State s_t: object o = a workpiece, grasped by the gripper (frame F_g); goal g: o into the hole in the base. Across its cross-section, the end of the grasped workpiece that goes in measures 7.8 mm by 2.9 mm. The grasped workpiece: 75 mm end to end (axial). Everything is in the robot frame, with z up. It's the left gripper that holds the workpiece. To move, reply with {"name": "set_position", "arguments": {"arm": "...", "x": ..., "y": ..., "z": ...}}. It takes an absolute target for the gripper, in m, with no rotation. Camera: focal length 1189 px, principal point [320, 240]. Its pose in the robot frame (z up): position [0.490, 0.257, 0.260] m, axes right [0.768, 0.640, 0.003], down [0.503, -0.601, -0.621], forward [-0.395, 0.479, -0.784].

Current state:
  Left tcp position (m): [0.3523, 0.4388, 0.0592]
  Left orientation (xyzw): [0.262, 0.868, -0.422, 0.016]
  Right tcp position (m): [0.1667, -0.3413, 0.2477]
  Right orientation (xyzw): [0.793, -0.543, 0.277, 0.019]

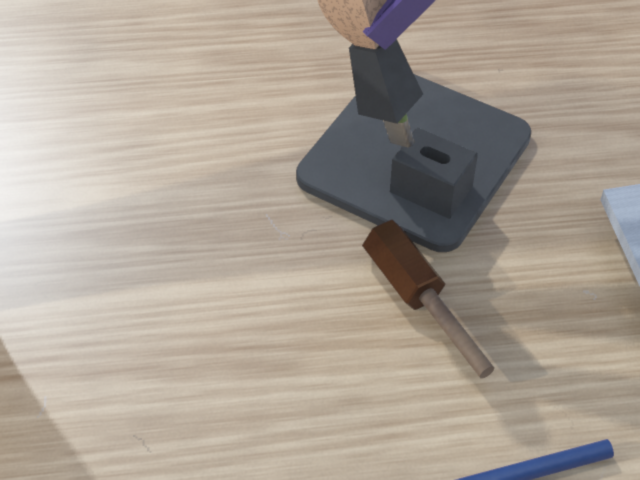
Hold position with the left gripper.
{"name": "set_position", "arguments": {"arm": "left", "x": 0.3523, "y": 0.4388, "z": 0.0592}}
